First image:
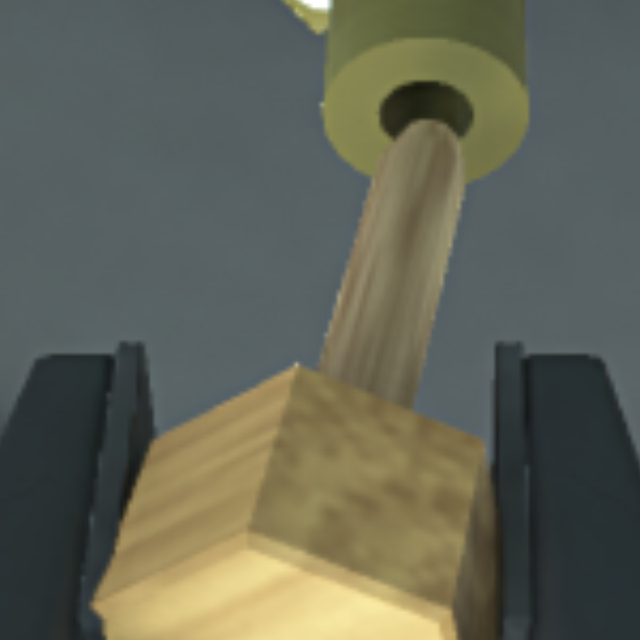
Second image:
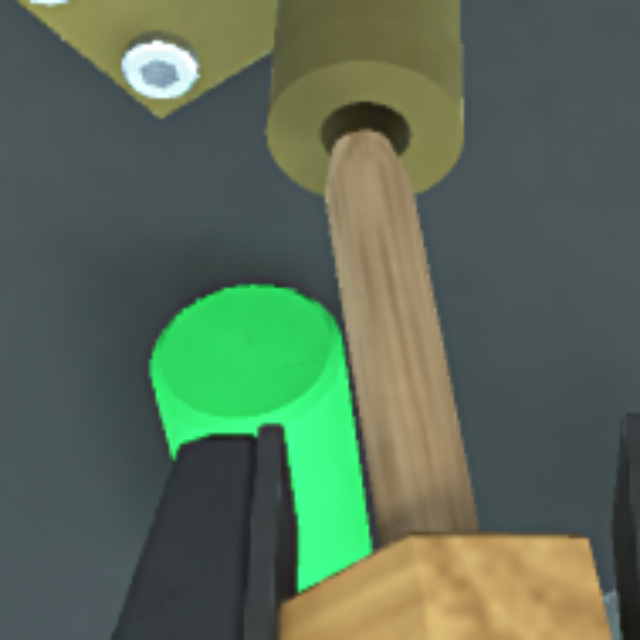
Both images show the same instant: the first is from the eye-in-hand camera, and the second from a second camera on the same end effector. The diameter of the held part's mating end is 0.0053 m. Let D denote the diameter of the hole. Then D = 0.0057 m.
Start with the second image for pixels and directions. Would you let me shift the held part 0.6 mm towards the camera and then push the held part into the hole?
No. That move goes the wrong way. Tilt the held part's rear end 9° left and 7° towards the camera, pivoting on its tip. Shift the held part 0.6 mm away from the camera. Then push it straight in.
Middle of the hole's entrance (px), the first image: (425, 115)
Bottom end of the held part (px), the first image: (429, 143)
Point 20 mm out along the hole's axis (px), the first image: (424, 369)
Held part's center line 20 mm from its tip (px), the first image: (371, 365)
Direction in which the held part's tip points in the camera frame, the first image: [0.15, -0.54, 0.82]
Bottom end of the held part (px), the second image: (360, 148)
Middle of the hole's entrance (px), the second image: (365, 135)
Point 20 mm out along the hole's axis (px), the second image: (358, 387)
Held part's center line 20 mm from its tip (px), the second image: (410, 429)
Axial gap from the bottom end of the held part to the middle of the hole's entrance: 1.8 mm
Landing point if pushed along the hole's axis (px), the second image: (361, 128)
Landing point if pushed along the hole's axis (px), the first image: (429, 122)
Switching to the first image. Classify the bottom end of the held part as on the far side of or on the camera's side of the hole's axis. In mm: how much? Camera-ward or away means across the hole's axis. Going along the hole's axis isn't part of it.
0.6 mm to the far side
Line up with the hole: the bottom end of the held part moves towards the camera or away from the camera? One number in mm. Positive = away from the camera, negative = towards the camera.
-0.6
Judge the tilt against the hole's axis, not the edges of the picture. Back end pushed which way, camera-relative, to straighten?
Away from the camera.
